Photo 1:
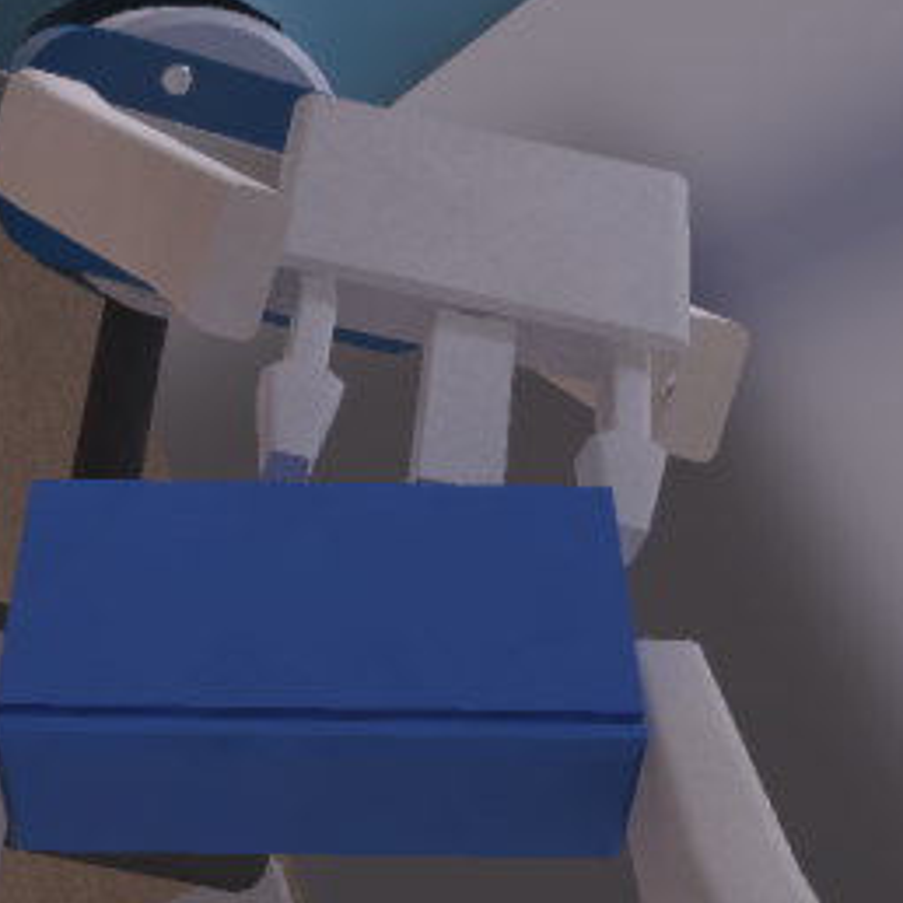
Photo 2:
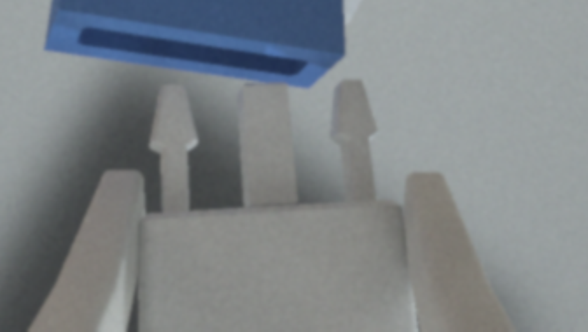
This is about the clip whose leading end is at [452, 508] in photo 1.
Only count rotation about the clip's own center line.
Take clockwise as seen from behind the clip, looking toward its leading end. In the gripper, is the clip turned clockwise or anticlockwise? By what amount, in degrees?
11° clockwise
